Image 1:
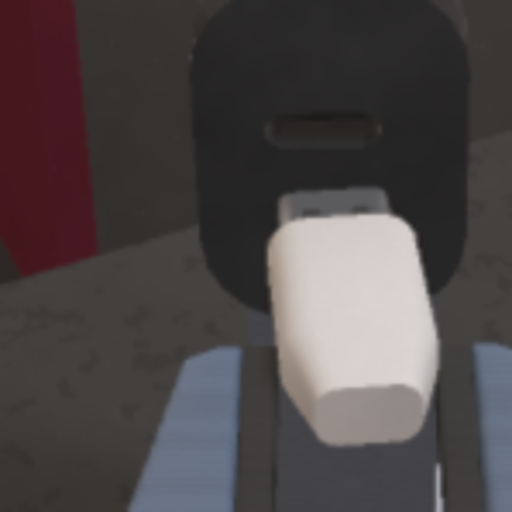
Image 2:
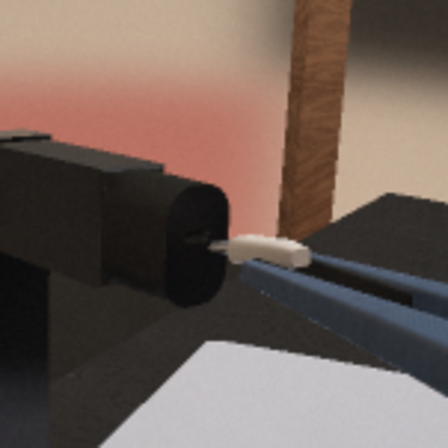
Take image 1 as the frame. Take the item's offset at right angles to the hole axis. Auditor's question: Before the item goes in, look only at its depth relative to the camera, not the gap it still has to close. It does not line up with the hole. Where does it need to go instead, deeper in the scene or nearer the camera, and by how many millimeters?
Nearer the camera, 0.8 mm

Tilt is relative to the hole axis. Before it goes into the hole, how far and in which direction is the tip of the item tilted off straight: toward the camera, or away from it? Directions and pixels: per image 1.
6° away from the camera

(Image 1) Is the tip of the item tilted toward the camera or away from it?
away

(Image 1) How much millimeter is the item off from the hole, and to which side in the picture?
0.7 mm to the right

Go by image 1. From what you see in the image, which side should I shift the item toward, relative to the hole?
The left

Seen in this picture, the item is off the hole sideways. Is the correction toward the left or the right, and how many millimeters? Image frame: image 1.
Toward the left, 0.7 mm

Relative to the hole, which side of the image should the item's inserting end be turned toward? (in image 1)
Right

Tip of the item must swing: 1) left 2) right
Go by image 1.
2

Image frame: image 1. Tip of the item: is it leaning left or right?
Left.
